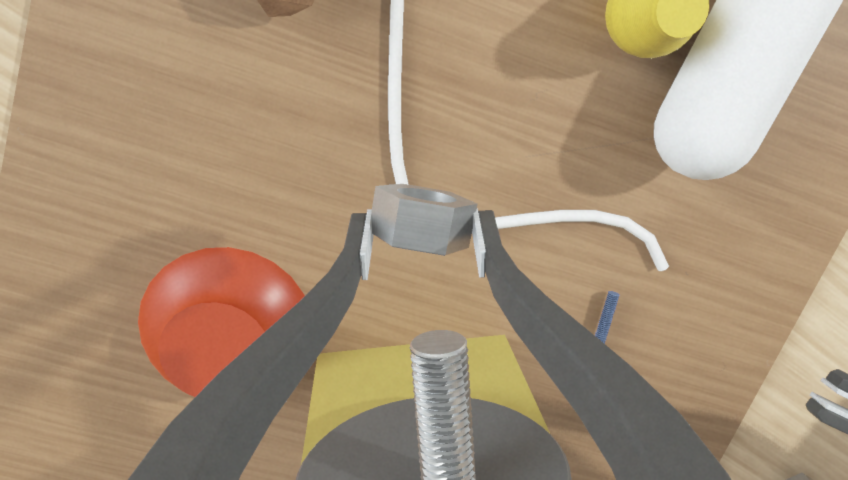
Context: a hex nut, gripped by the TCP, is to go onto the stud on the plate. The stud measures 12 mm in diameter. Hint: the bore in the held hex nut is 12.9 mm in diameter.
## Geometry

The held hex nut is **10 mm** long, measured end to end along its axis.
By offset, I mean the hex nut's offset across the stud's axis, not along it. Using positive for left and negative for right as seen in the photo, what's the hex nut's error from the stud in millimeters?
+2.5 mm

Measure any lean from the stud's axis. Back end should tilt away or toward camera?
toward

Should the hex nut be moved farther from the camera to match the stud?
No

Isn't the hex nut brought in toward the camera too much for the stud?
No

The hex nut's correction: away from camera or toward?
Toward the camera.

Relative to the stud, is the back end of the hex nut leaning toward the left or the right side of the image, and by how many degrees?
Toward the right side, 14.1 degrees
